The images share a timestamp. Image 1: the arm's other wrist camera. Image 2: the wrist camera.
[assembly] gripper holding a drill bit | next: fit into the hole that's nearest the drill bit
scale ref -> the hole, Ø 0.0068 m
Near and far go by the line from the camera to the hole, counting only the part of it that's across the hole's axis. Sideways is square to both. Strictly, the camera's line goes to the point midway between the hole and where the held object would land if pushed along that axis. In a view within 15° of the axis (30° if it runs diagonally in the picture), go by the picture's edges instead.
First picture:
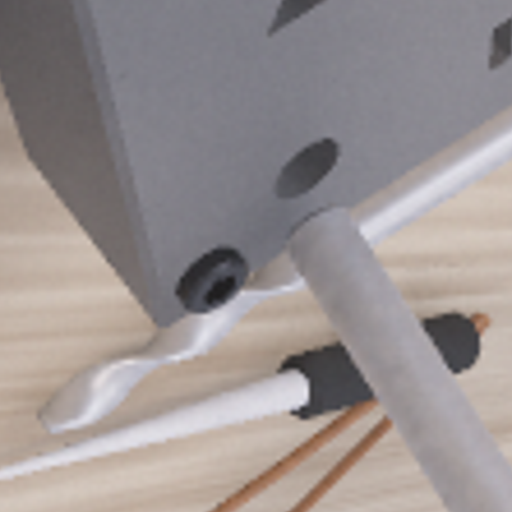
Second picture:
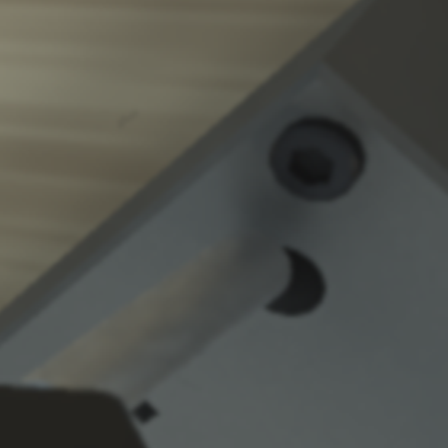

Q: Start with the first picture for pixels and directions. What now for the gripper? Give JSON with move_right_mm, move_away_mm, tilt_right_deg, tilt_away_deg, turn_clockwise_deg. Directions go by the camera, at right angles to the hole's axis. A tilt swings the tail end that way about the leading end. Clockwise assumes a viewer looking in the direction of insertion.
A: {"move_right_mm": 2.7, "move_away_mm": -2.3, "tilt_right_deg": 7, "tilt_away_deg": -6, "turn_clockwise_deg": 0}
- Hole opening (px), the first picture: (307, 169)
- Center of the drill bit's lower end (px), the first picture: (311, 224)
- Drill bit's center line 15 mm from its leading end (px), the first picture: (401, 365)
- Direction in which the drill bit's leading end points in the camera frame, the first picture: [-0.48, -0.85, 0.24]
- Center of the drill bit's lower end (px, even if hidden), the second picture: (254, 262)
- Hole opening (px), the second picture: (282, 281)
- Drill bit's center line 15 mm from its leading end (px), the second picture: (166, 328)
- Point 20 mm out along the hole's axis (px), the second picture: (180, 409)
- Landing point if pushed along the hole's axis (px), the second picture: (269, 244)
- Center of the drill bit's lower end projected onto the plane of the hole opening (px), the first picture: (291, 200)
